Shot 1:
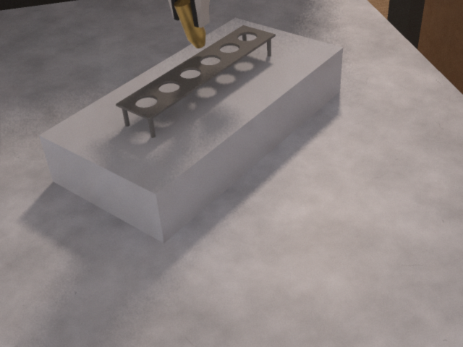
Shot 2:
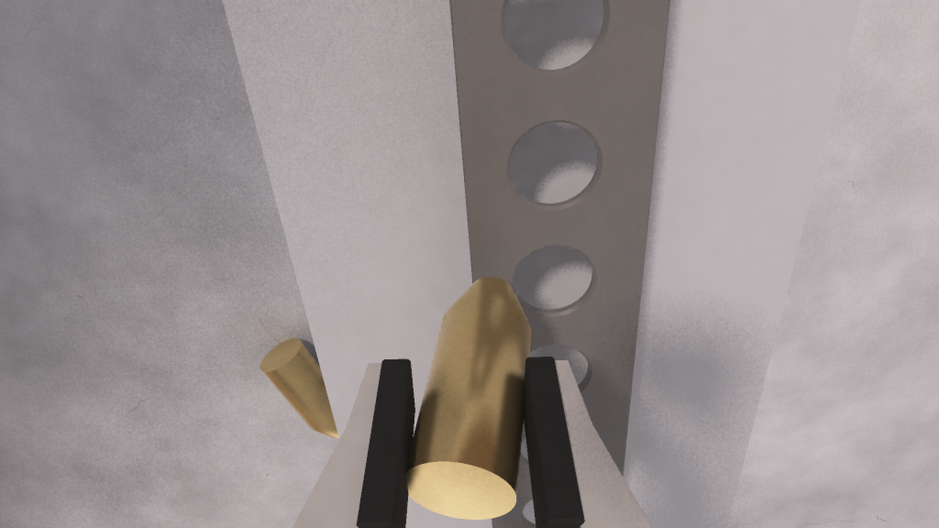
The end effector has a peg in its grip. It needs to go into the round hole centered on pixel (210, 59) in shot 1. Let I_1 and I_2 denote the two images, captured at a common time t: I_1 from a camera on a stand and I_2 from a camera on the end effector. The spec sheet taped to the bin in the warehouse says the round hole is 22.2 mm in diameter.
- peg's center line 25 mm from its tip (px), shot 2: (479, 369)
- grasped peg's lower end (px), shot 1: (200, 45)
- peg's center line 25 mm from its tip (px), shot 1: (192, 25)
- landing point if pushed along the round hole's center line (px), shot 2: (490, 271)
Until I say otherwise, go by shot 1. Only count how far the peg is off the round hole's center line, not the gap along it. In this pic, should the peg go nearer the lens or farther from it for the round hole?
Nearer
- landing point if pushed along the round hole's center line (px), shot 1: (201, 54)
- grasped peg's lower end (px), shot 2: (492, 292)
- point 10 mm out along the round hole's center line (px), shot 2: (559, 302)
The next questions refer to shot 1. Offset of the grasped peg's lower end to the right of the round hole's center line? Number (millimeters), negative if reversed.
-10
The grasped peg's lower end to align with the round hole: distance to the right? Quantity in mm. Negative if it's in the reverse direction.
10
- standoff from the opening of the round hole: 10 mm
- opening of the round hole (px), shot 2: (554, 282)
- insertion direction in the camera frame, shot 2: [-0.02, -0.51, 0.86]
